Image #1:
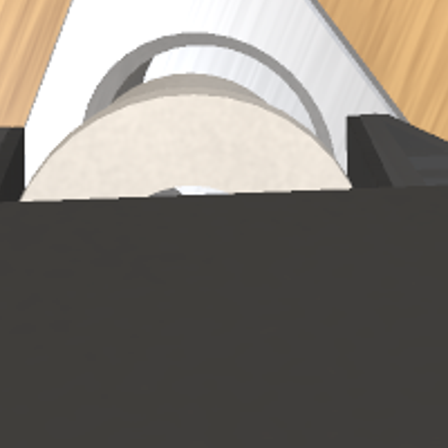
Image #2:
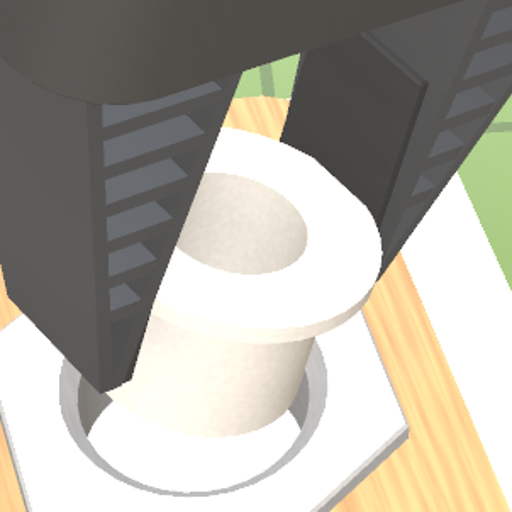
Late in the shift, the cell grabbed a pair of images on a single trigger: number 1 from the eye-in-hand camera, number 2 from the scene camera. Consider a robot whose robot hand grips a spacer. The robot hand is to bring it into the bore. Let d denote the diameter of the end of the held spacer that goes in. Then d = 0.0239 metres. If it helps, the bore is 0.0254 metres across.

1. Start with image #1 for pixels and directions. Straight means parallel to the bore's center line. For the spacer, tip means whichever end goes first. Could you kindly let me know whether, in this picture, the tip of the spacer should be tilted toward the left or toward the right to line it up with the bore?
The tip should be tilted toward the right.
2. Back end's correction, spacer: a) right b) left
b
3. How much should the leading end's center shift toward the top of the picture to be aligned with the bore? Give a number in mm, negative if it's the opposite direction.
0.2
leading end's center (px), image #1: (188, 184)
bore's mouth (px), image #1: (203, 164)
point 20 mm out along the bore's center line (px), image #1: (142, 251)
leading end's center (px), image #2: (192, 358)
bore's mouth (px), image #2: (193, 383)
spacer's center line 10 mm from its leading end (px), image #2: (213, 288)
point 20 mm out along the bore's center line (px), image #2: (191, 268)
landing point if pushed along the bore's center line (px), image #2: (192, 385)
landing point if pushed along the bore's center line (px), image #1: (201, 165)
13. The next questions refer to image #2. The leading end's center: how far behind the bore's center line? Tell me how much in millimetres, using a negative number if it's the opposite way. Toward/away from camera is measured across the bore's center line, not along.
-0.3
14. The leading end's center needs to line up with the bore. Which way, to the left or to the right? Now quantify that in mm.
0.1 mm right
